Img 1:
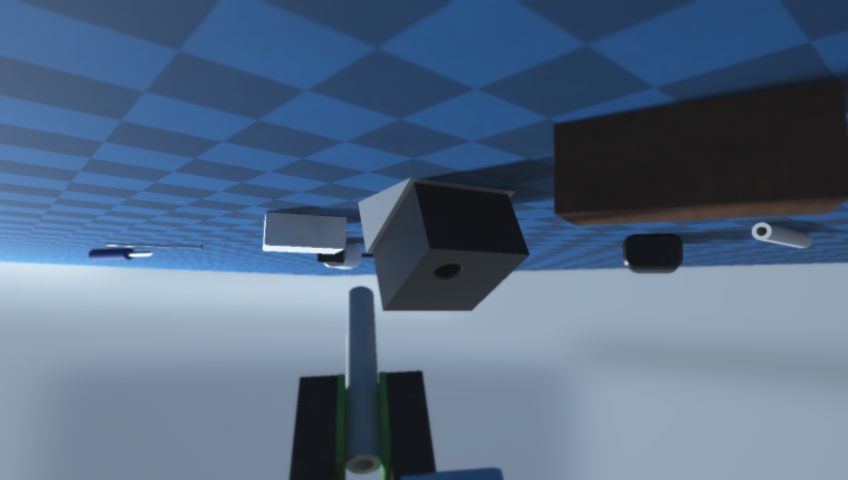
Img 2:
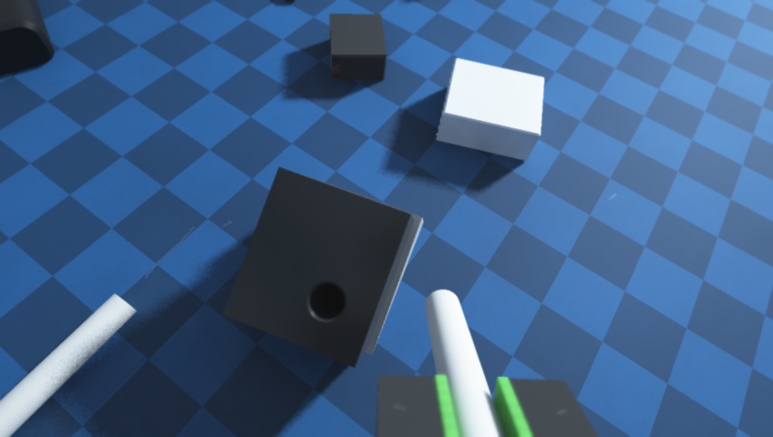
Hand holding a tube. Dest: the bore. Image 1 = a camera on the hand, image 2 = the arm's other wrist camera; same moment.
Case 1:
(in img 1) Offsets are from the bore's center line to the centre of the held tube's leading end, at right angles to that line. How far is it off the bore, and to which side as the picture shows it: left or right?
26.6 mm to the left

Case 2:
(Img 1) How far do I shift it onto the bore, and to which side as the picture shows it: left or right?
26.6 mm to the right

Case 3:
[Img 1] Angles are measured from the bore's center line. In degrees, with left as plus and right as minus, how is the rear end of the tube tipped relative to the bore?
+3°

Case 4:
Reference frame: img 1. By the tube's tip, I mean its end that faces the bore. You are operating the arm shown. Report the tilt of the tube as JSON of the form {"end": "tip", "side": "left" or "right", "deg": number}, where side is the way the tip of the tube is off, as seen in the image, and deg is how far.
{"end": "tip", "side": "right", "deg": 3}

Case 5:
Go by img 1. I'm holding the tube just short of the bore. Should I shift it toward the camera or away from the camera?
I should shift it away from the camera.

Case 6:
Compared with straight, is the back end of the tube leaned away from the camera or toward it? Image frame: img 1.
Toward the camera

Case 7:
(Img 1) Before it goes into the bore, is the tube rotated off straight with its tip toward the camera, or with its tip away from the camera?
It's rotated with its tip away from the camera.

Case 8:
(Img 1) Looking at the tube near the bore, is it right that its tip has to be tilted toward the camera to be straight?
Yes
